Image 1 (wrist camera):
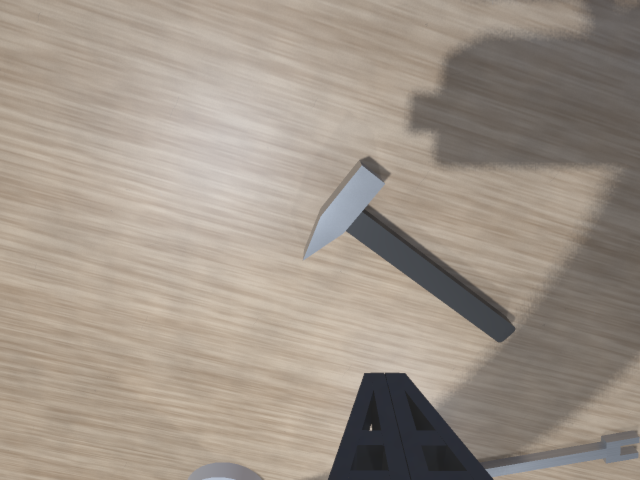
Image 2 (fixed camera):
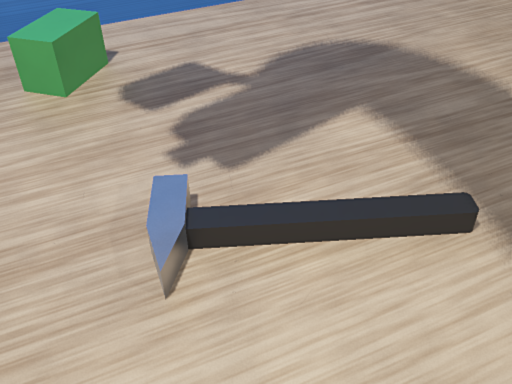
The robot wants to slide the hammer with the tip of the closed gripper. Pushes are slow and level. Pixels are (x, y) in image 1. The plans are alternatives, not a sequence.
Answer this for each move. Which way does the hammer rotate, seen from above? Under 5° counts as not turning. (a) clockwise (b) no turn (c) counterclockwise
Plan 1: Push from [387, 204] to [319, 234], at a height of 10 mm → a
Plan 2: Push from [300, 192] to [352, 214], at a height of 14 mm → b
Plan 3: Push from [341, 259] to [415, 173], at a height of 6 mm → c
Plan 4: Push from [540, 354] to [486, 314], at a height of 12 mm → b
